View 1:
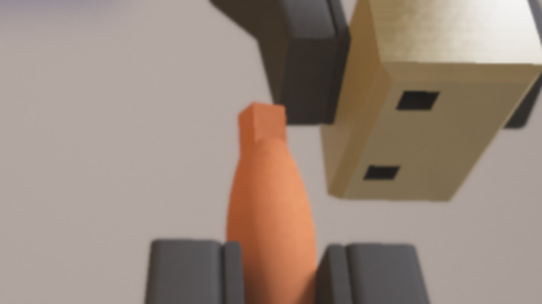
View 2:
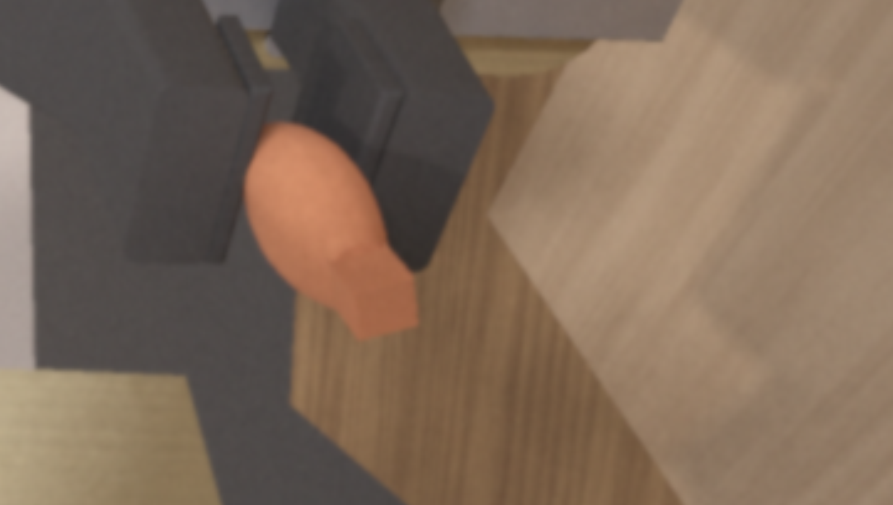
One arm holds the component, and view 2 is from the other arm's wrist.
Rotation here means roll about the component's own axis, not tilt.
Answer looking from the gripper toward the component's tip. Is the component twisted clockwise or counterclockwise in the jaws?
clockwise
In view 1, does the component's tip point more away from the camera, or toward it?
away
